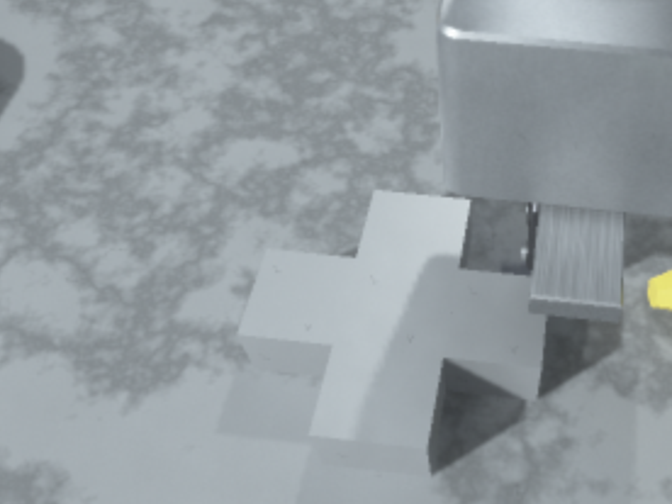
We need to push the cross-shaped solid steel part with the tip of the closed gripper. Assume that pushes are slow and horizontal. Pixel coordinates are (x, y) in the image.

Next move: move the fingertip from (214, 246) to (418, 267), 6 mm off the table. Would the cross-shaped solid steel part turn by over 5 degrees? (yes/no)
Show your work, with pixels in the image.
In the image, it goes mostly right.
The center of mass is at (400, 324). Projected to the push's height, it's at (401, 329).
The push's line passes above the center of mass.
Pushing right, above the center of mass, turns it clockwise.
Answer: yes
